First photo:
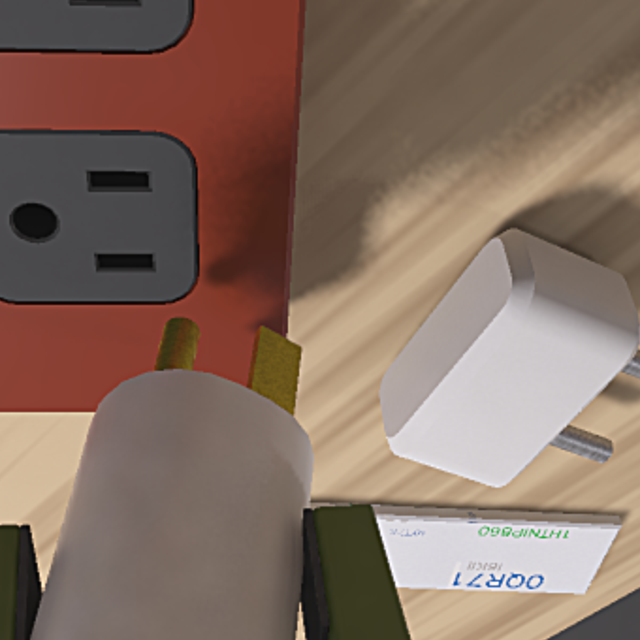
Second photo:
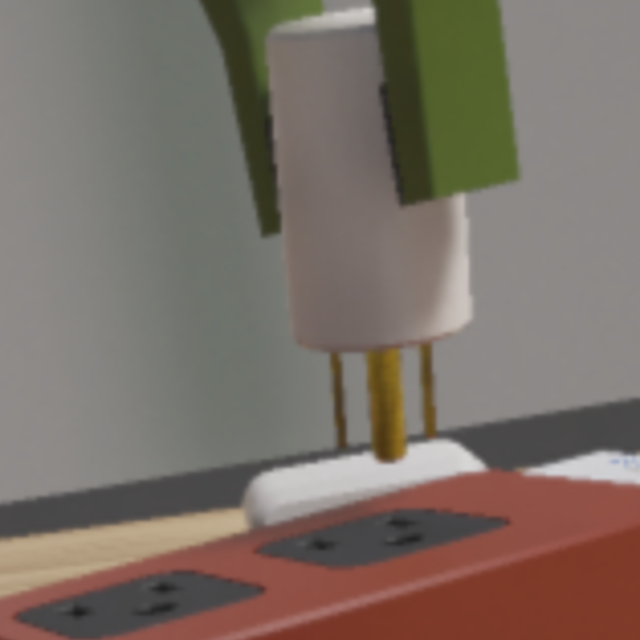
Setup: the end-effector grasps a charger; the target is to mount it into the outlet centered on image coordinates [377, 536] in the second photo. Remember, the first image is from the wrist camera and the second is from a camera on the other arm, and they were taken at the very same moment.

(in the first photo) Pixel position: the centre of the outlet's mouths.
(81, 223)

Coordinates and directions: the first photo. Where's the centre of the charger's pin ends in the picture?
(221, 348)

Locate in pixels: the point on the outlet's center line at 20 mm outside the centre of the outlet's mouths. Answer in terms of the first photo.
(71, 329)

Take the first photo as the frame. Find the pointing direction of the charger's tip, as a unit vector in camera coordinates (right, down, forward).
[0.08, -0.74, 0.66]

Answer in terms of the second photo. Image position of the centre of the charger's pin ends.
(387, 448)

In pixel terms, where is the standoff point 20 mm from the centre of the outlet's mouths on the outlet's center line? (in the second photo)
(356, 390)

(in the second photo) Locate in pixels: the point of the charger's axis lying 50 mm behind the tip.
(363, 92)

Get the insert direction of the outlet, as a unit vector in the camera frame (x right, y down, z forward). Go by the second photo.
[0.20, 0.95, 0.23]

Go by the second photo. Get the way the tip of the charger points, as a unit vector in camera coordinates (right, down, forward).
[0.15, 0.92, 0.36]

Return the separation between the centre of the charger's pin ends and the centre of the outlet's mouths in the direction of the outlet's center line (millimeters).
8.1 mm

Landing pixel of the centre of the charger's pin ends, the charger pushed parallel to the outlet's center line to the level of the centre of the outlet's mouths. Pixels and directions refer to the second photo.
(395, 503)

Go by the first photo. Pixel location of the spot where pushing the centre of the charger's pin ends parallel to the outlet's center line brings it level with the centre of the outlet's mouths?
(220, 308)

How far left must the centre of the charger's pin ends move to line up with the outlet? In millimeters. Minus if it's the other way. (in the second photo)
+3.1

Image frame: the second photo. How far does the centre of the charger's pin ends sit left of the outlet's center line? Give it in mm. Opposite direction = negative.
-3.1

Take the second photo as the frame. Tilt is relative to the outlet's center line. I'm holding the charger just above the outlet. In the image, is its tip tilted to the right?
No

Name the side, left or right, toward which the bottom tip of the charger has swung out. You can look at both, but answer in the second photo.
left

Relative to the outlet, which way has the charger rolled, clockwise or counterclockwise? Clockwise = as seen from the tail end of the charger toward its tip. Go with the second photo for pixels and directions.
Clockwise

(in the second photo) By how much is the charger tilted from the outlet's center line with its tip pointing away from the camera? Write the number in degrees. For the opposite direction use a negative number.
+7.0

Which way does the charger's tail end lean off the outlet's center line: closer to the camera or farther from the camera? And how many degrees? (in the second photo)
Closer, 7.0 degrees

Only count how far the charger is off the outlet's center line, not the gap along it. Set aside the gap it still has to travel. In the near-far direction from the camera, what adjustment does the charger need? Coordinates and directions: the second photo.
Move it nearer the camera.

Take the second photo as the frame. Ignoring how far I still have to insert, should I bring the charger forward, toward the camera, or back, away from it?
I should bring it forward.
